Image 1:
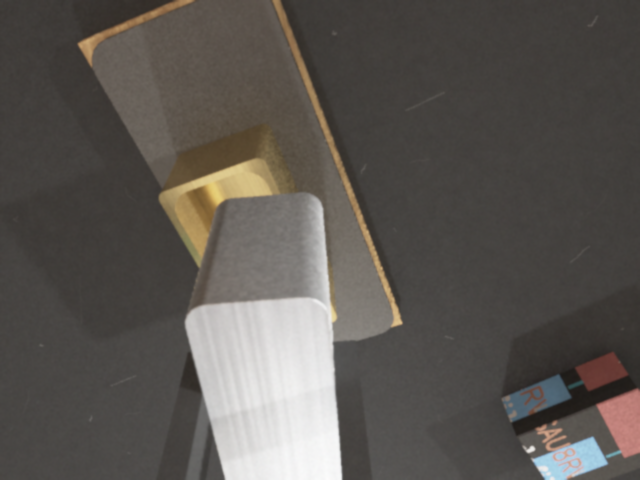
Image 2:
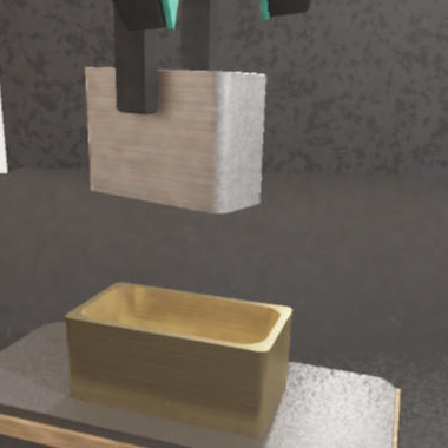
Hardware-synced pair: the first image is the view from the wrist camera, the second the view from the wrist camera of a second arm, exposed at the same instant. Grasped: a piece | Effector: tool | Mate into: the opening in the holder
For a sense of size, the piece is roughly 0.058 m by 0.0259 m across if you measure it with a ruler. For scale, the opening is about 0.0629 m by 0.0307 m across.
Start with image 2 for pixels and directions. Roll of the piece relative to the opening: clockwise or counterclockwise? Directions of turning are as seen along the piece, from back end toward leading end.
clockwise

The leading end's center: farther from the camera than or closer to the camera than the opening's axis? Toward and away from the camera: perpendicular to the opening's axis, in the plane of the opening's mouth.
farther

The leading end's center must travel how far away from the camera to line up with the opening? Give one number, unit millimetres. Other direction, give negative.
-17.5

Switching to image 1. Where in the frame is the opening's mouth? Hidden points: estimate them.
[254, 262]

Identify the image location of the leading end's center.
[279, 292]

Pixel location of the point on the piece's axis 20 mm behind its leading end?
[277, 344]

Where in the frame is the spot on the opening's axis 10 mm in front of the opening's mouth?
[251, 280]

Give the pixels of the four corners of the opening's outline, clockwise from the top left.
[166, 198], [258, 165], [329, 317], [250, 341]

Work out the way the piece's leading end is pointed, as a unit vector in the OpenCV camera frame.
[-0.03, -0.53, 0.85]

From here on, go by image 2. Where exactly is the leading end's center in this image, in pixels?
[173, 195]

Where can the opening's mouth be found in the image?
[182, 312]

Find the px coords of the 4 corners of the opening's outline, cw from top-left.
[73, 315], [120, 284], [284, 309], [261, 347]

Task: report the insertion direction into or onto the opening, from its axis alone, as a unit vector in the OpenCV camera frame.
[-0.04, 0.95, 0.30]

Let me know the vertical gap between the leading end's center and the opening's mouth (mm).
35.8

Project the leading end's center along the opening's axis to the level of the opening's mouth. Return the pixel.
[173, 293]

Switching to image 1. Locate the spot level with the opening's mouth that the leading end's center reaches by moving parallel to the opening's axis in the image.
[283, 224]

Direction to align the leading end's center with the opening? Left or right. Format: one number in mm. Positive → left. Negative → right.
8.4

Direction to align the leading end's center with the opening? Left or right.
left
